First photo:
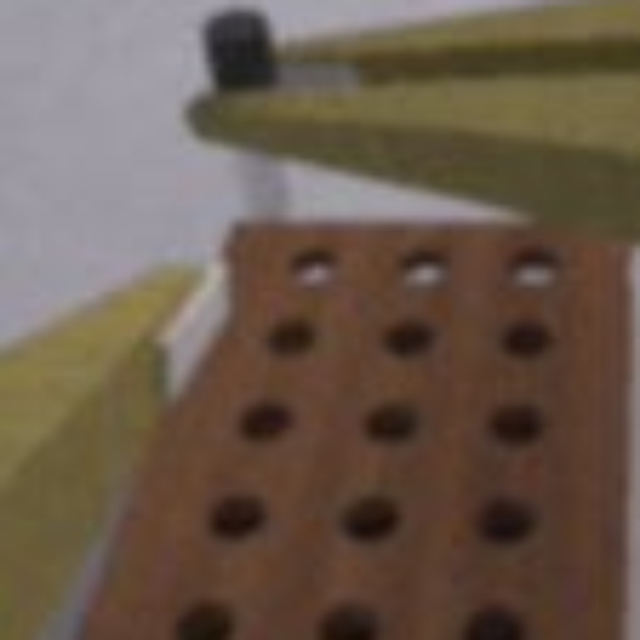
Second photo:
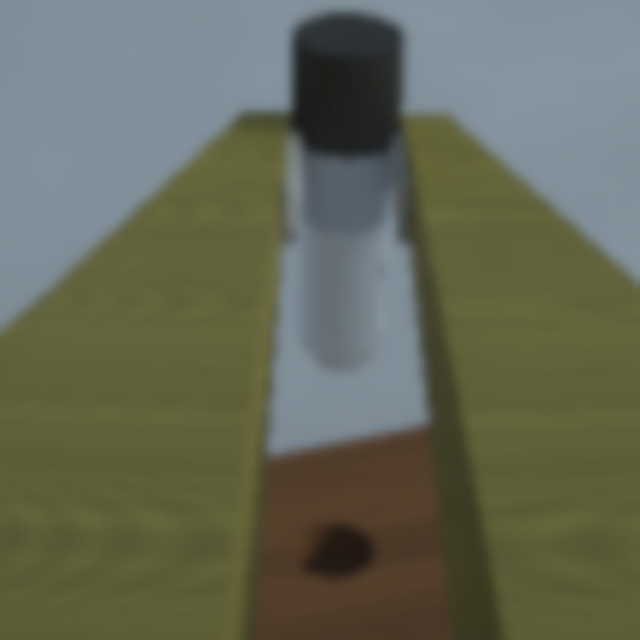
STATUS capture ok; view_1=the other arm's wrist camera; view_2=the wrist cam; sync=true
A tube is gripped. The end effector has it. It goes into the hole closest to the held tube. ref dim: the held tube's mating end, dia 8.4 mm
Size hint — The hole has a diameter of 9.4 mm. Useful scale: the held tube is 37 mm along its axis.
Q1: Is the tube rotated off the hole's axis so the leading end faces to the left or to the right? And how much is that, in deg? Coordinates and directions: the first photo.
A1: 0°
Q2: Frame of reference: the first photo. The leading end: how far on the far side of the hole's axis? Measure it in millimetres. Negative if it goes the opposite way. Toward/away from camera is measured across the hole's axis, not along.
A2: 0.4
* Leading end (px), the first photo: x=269, y=217
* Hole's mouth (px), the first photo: x=291, y=337
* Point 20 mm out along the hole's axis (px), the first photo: x=274, y=248
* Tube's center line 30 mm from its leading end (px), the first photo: x=242, y=63
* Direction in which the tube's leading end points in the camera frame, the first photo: [0.05, 0.83, 0.56]
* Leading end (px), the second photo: x=340, y=363
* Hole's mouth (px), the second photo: x=333, y=550
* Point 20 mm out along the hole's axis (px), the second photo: x=335, y=412
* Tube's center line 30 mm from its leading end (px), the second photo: x=347, y=102
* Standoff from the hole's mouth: 26.4 mm
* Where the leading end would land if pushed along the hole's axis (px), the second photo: x=337, y=549
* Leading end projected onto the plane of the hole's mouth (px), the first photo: x=291, y=336
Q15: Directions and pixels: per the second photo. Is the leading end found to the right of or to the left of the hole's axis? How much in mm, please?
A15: Right, 0.4 mm
